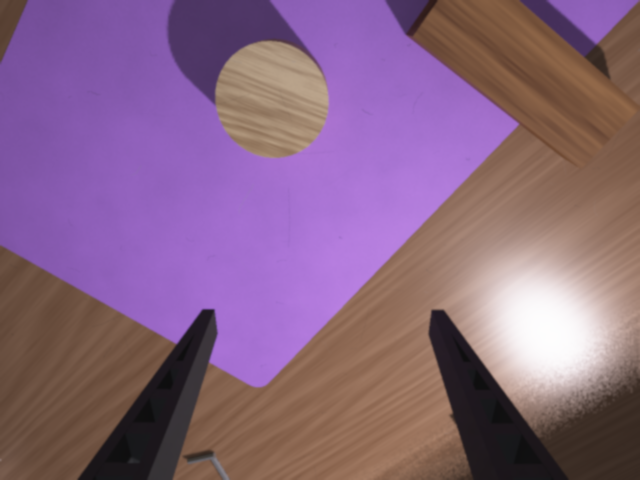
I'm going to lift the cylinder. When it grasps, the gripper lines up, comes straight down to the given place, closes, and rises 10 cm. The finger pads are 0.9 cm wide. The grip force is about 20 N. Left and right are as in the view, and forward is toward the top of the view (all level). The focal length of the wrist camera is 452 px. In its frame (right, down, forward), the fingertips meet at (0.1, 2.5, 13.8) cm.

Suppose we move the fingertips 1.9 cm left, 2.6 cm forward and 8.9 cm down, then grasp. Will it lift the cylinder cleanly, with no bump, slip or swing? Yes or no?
No

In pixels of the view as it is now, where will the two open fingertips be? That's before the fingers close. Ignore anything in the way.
(209, 156) and (352, 156)

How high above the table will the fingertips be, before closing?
1.2 cm

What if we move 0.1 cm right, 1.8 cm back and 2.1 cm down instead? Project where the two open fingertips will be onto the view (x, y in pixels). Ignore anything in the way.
(235, 327) and (414, 328)

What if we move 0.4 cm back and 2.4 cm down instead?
(231, 289) and (414, 289)
